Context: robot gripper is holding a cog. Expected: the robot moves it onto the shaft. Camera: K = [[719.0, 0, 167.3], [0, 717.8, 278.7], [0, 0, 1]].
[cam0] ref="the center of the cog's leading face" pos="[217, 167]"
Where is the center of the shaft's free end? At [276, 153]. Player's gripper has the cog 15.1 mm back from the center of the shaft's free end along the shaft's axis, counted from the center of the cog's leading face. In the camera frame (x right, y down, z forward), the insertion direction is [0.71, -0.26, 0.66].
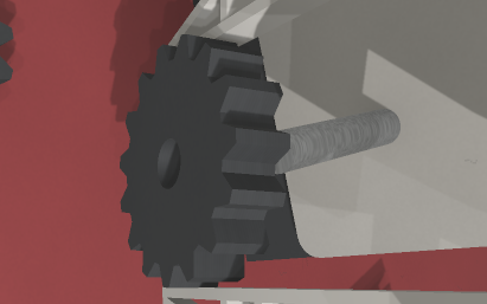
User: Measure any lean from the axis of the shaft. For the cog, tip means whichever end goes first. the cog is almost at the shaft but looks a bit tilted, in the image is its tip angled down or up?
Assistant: its tip is angled down.

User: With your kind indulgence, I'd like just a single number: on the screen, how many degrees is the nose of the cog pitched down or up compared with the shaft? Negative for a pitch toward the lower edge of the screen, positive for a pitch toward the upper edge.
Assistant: -16°

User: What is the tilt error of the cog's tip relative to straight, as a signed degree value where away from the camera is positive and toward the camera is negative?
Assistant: -15°
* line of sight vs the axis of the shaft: 38 degrees
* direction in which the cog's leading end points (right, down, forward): [0.89, 0.00, 0.46]
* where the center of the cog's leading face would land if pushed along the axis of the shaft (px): [275, 153]
